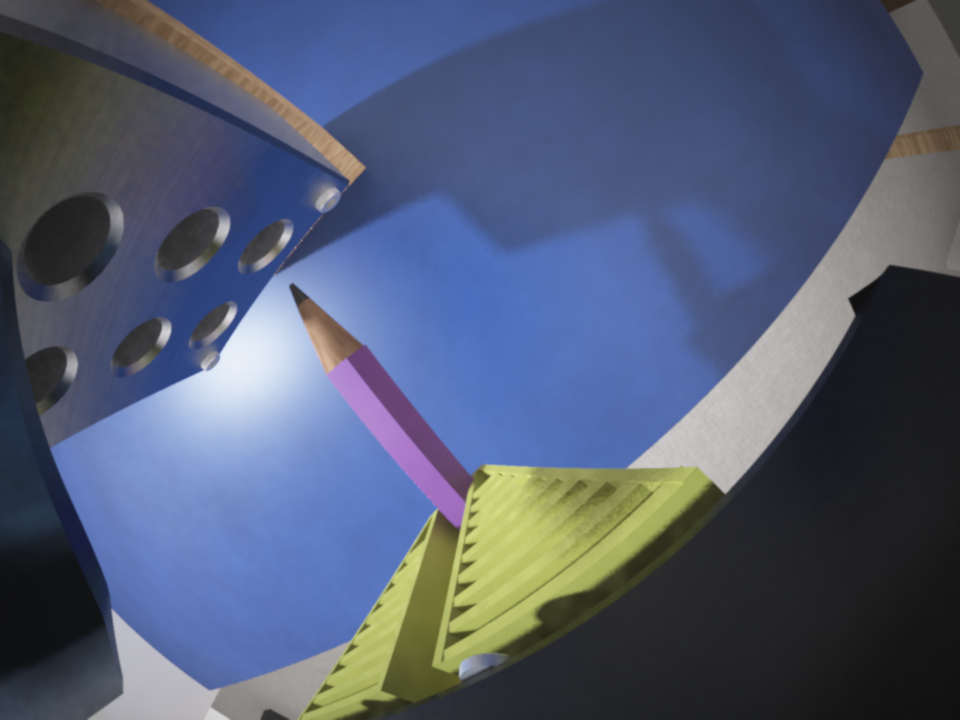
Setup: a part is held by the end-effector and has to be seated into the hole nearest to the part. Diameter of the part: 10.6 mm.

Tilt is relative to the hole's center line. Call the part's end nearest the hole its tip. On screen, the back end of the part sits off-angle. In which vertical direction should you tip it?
Up

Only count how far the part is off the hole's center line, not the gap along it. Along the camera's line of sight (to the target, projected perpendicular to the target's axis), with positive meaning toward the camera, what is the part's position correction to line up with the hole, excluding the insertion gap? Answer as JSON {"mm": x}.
{"mm": 1.0}

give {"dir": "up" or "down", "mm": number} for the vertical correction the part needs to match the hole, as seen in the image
{"dir": "up", "mm": 1.4}
